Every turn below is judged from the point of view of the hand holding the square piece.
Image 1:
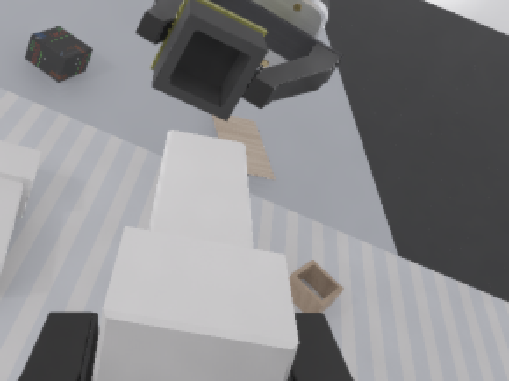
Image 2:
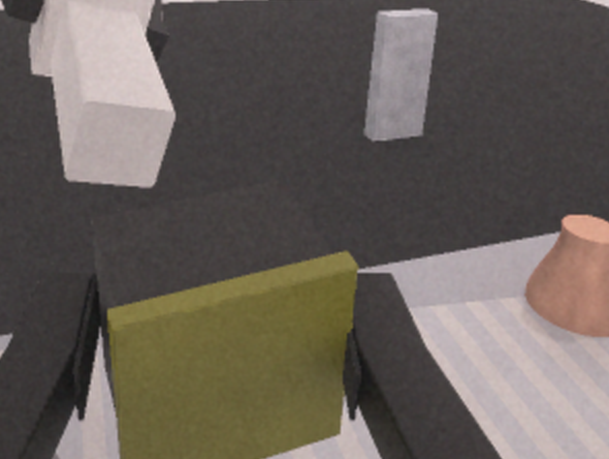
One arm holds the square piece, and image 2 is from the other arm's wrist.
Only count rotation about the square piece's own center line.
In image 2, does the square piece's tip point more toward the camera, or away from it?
toward
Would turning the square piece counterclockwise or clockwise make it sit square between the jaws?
counterclockwise
